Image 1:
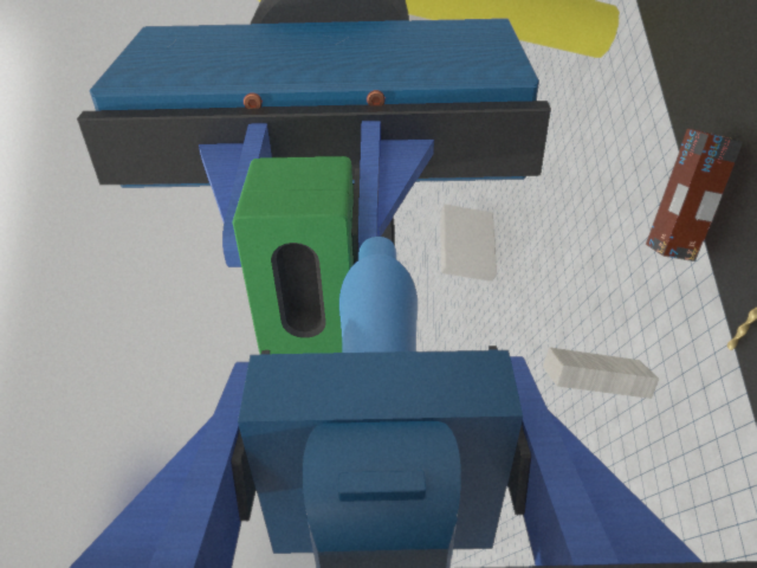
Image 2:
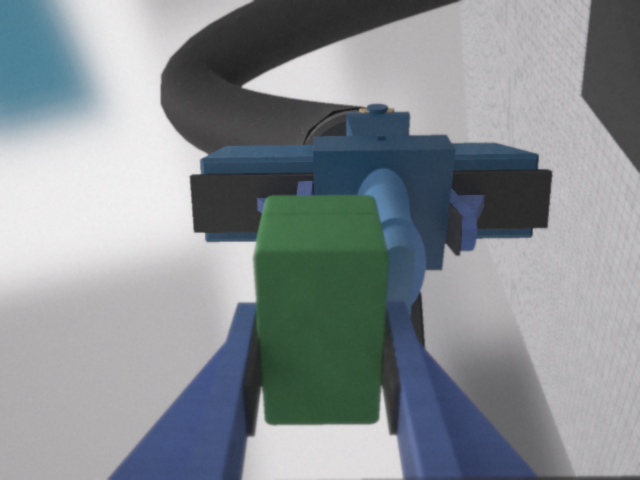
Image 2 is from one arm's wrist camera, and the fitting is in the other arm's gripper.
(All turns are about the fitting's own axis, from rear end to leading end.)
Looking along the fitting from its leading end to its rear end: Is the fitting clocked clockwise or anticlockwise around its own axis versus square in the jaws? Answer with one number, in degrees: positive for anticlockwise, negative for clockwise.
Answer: 0
